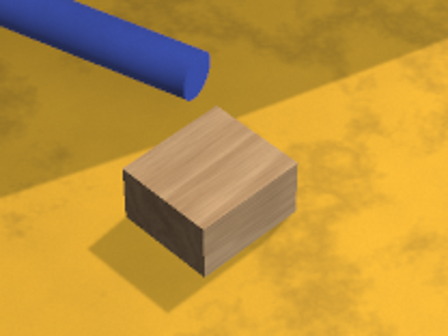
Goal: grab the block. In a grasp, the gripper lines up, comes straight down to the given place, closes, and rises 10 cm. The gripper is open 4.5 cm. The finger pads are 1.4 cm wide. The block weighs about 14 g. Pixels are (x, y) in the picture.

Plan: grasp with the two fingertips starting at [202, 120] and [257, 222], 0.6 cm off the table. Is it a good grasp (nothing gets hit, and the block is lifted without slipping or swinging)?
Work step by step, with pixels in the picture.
Way in: a finger hits the block at [259, 191].
Answer: No.
